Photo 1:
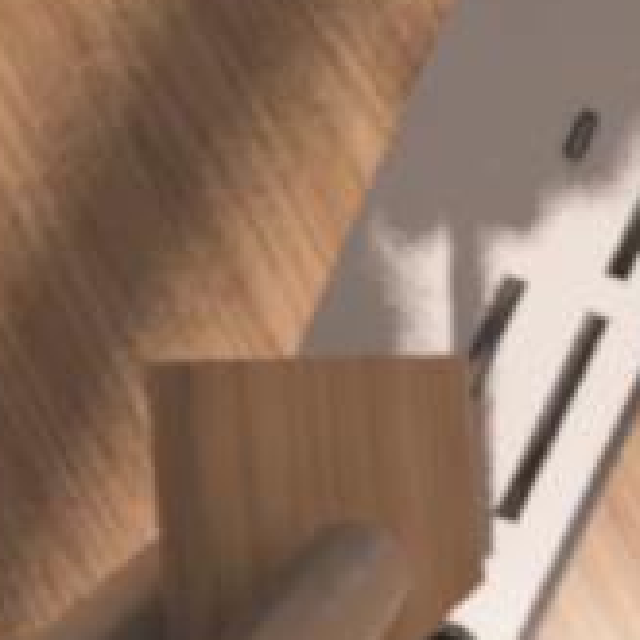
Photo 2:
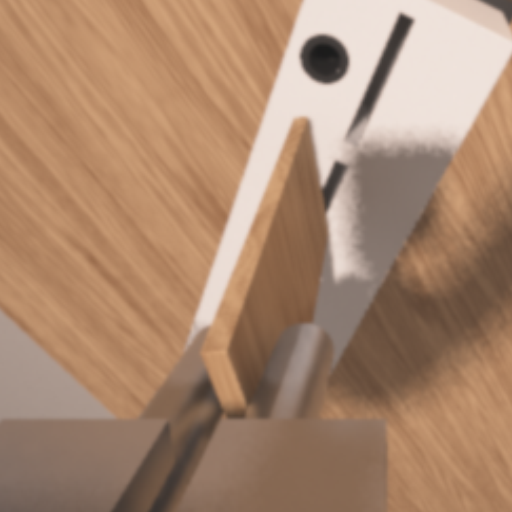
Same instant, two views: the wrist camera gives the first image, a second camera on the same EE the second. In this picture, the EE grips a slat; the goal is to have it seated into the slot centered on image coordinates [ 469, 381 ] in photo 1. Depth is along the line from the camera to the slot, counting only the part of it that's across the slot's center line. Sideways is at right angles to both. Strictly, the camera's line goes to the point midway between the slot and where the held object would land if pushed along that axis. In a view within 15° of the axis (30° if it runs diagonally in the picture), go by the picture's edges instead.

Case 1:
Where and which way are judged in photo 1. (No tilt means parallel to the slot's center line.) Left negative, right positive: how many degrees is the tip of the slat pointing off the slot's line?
5°

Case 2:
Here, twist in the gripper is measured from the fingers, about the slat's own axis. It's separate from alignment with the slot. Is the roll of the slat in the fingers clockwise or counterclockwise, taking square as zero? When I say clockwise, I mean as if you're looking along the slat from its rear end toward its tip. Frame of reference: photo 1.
Counterclockwise

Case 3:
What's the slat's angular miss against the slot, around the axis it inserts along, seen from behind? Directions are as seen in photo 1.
29 degrees counterclockwise

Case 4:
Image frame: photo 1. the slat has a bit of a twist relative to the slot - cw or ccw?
ccw

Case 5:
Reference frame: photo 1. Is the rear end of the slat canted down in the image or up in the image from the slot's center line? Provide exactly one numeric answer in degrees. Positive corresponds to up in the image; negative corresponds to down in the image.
+2

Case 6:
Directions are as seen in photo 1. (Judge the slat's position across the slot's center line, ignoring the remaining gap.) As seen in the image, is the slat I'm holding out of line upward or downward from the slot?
downward

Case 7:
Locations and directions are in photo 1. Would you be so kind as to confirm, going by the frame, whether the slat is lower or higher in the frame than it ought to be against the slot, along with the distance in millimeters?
Lower, 14.7 mm

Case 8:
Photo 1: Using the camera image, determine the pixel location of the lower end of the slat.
(466, 468)

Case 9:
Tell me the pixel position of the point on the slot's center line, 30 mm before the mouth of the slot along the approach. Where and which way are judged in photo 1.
(428, 398)

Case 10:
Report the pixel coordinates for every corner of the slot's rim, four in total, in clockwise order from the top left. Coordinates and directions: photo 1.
(504, 271), (529, 282), (434, 491), (410, 480)

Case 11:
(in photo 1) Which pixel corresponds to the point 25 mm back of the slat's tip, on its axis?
(417, 490)

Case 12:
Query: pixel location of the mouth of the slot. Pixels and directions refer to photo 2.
(319, 213)

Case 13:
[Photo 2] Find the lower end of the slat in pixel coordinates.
(312, 178)

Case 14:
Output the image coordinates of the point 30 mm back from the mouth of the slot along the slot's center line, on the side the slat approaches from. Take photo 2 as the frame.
(295, 272)

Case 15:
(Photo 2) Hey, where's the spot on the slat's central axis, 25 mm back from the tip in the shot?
(300, 227)

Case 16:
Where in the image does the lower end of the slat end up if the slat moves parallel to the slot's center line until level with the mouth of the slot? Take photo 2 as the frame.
(315, 172)

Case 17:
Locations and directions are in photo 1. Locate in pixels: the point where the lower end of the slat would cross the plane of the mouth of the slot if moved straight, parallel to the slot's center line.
(470, 464)
